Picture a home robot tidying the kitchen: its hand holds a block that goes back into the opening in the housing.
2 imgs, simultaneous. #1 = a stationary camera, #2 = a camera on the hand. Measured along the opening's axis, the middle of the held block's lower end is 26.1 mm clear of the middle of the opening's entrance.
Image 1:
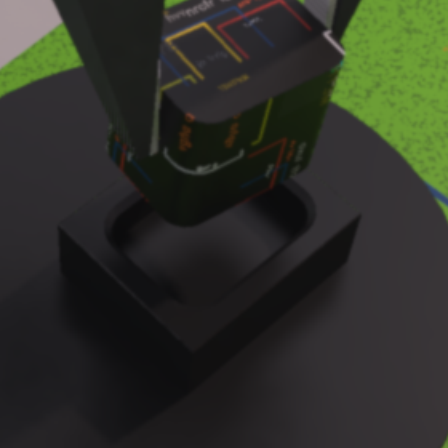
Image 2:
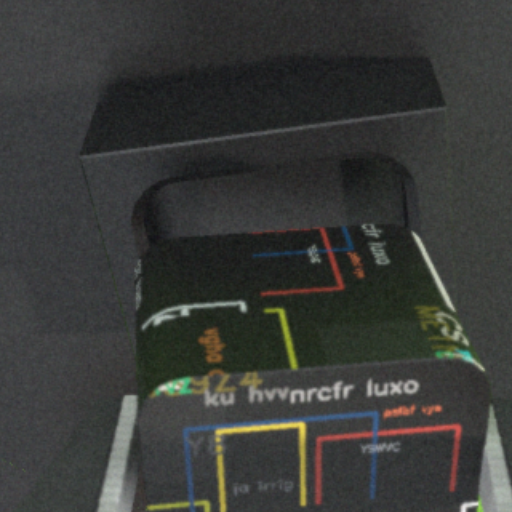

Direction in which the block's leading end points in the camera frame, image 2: [-0.14, -0.58, 0.80]
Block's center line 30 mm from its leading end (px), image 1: (228, 68)

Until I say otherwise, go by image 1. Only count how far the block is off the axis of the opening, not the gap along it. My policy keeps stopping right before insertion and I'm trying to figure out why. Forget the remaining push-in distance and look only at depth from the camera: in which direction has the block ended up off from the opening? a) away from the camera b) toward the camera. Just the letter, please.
a

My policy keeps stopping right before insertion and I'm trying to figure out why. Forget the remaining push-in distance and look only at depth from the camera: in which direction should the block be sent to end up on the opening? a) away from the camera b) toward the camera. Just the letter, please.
b
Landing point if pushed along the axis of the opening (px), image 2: (281, 248)
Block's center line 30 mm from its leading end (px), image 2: (309, 439)

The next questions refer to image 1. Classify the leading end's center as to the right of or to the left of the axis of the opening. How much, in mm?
Left, 2.5 mm
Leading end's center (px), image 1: (209, 152)
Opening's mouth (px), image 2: (282, 265)
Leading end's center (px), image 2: (283, 326)

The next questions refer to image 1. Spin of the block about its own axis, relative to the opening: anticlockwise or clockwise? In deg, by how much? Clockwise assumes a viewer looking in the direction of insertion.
Clockwise, 7 deg
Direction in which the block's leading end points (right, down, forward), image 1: [-0.11, 0.57, 0.82]
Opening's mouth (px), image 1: (210, 218)
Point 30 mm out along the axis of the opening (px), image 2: (284, 357)
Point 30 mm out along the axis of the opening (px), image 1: (219, 151)
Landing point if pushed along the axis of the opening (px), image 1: (202, 209)

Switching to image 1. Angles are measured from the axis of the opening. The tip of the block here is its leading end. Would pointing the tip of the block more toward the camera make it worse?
Yes

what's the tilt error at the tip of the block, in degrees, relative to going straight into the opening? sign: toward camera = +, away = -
+5°

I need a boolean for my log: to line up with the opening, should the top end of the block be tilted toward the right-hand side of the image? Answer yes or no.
no

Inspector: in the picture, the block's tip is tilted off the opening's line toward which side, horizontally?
Left
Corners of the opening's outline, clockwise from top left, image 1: (99, 225), (226, 130), (321, 211), (193, 314)
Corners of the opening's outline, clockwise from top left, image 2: (133, 192), (404, 156), (418, 331), (175, 361)

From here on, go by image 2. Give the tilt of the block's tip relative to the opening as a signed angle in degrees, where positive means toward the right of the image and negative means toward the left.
-6°

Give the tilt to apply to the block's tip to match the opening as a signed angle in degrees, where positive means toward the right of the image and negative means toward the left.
+6°
